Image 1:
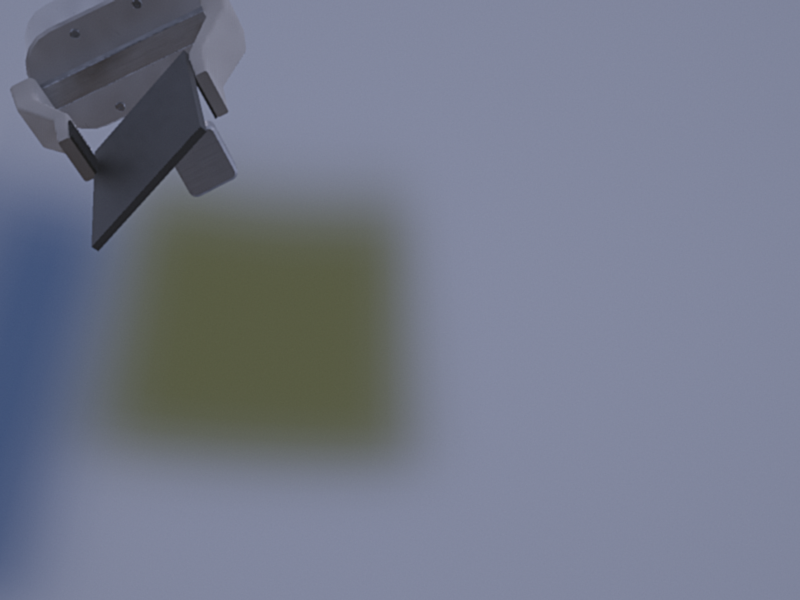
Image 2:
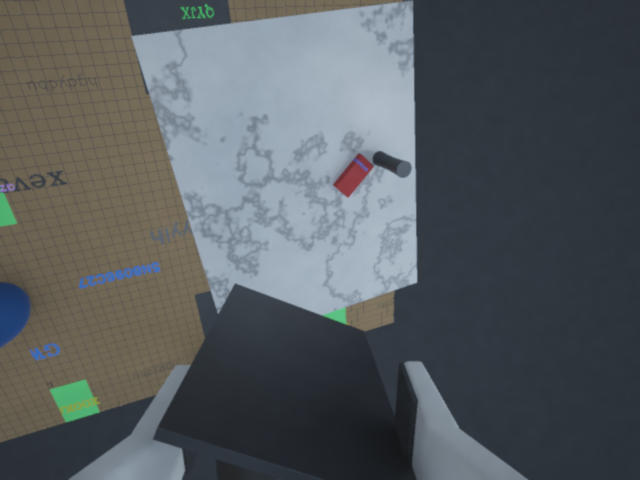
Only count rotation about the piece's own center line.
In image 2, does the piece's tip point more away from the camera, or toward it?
away
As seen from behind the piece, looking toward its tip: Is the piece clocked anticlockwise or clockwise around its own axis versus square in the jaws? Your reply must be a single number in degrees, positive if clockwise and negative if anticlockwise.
+23
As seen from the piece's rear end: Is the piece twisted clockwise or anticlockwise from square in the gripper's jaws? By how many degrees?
clockwise, 23°
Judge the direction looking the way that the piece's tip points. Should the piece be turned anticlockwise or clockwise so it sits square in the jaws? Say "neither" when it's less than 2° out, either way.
anticlockwise
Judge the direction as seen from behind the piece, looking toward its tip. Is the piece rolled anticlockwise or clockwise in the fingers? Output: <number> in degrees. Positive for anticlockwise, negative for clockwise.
-23
